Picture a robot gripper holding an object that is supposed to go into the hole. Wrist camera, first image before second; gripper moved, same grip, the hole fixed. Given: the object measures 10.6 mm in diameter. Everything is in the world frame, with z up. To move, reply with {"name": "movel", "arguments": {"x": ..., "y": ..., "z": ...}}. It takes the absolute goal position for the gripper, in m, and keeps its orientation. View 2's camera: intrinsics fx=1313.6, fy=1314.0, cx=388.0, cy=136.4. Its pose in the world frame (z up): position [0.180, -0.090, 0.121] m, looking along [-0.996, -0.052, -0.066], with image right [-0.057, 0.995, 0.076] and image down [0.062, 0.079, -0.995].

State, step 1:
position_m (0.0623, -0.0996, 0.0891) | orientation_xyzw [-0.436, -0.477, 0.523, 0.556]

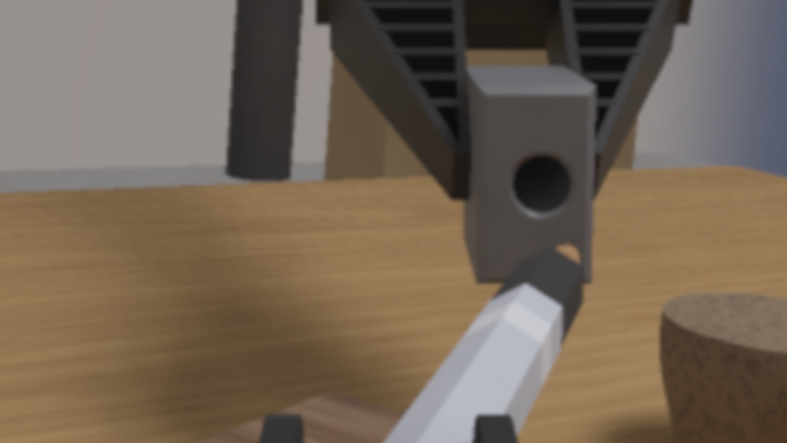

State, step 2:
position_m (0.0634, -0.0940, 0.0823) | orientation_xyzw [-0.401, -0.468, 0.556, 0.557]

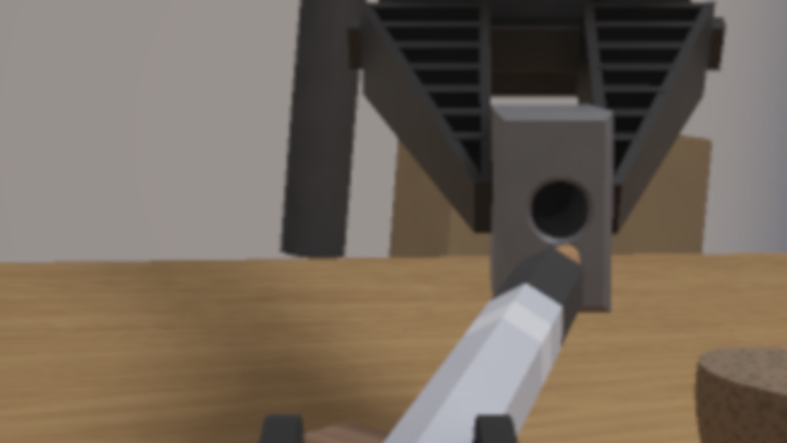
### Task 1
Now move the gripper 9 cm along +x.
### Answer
{"name": "movel", "arguments": {"x": 0.1534, "y": -0.0940, "z": 0.0823}}
